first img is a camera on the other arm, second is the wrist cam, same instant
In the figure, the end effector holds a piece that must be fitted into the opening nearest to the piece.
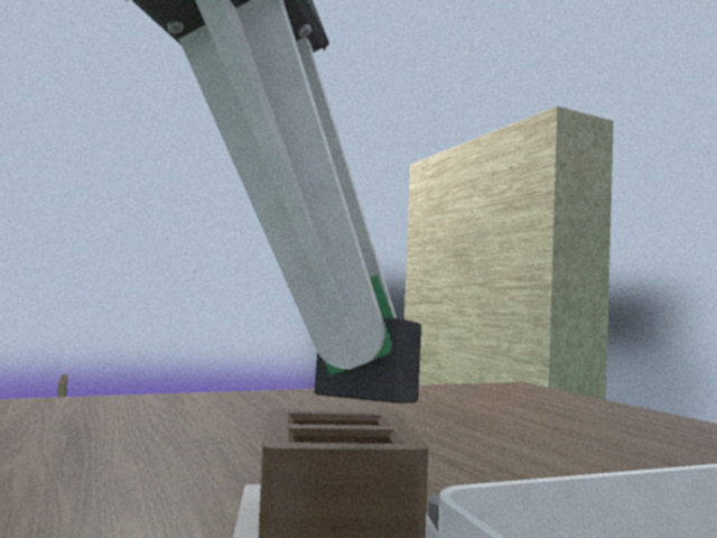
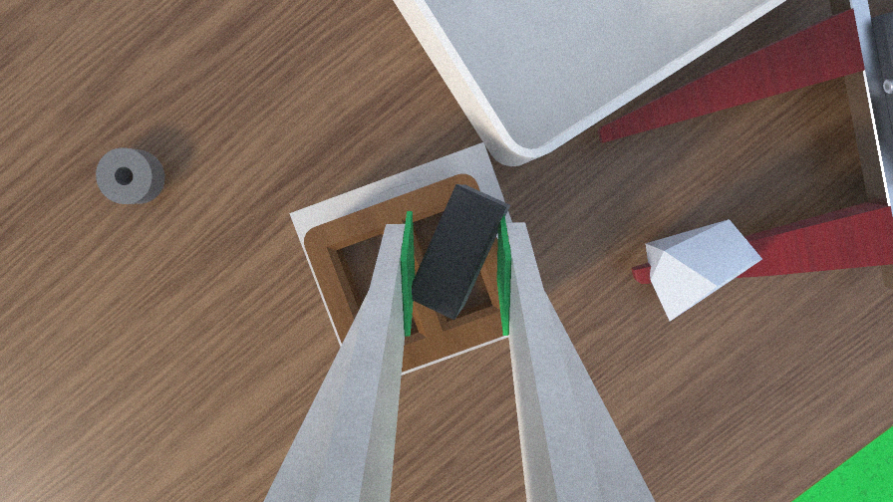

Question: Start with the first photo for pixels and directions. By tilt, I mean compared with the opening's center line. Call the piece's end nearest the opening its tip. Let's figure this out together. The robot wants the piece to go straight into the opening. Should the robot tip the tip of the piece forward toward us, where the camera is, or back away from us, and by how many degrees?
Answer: Back away from us, 7 degrees.
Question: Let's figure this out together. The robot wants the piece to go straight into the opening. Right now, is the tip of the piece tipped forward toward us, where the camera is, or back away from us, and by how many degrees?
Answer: Forward toward us, 7 degrees.
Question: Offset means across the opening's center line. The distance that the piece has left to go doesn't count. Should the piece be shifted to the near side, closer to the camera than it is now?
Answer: No
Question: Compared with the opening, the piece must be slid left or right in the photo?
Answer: Left
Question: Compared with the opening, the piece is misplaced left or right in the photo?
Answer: Right
